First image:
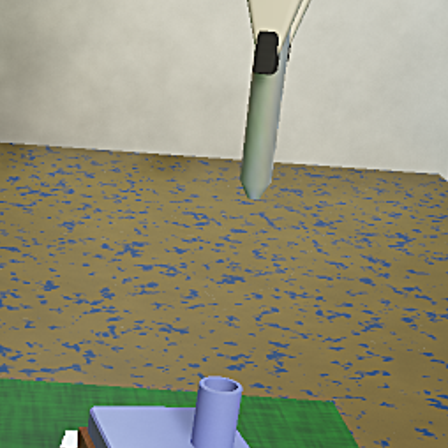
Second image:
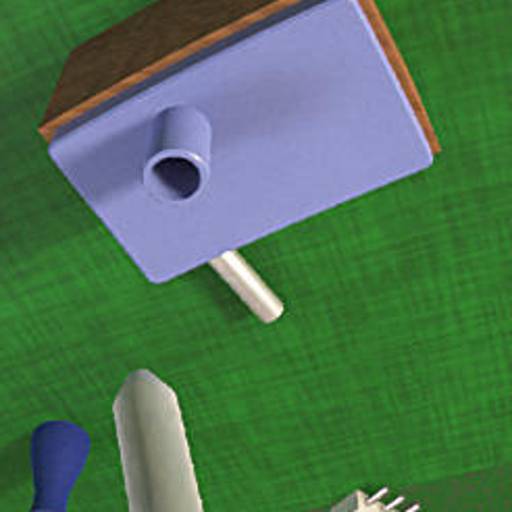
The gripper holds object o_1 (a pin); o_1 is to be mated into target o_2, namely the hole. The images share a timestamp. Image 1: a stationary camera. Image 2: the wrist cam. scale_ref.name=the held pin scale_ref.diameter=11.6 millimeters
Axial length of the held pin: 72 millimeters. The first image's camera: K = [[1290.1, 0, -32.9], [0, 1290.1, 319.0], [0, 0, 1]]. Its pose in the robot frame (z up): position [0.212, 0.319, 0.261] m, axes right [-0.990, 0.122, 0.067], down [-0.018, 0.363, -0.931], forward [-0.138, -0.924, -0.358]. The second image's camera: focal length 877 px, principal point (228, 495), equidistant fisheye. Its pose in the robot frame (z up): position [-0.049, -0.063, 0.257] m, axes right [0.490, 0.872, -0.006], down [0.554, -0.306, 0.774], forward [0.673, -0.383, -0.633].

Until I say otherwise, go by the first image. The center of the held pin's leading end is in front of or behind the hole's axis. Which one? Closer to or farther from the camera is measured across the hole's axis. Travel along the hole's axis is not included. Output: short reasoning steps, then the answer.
The first image: tip at (253, 196), hole at (220, 384)
The second image: tip at (140, 379), hole at (175, 178)
Let g be the gap along the axis, d the offset away from the first image's camera, and s the offset to the right in the first image
s ≈ 1.6 mm
In the first image it looks 71.8 mm out along the axis: 0.92 g + 0.38 d = 71.8
In the second image it looks -2.6 mm across the axis (right is positive): -0.96 d - 0.28 s = -2.6
Solving: g = 77.1 mm, d = 2.2 mm
Answer: behind
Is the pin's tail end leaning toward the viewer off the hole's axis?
yes
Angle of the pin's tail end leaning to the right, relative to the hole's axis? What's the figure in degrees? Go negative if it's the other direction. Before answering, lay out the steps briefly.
Tip at (253, 196)
30 mm back along its center line: (262, 122)
If it were straight, that would be at (265, 117)
The difference has a component of 2.2 px to the left
At about 2.79 px/mm, that's 2.2 / 2.79 = 0.8 mm
Its tail end leans asin(0.8 / 30) = 2° that way, so its tip points to the right
Answer: -2
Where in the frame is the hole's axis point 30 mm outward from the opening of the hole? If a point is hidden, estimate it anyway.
(231, 314)
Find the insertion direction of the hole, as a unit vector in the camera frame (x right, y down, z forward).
[-0.07, 0.93, 0.36]
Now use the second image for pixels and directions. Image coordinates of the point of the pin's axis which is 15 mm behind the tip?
(151, 436)
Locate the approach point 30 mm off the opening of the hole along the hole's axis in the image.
(167, 243)
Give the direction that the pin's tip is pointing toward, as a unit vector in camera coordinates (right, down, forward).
[-0.20, -0.76, 0.62]
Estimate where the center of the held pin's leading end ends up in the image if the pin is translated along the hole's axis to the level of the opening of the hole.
(165, 174)
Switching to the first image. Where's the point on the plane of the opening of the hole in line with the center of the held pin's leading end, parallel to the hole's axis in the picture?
(225, 383)
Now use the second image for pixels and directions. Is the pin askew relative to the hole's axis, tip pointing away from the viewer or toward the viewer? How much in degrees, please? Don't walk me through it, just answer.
2° away
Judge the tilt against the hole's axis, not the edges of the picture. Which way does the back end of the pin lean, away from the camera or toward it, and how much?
Toward the camera, 2 degrees.
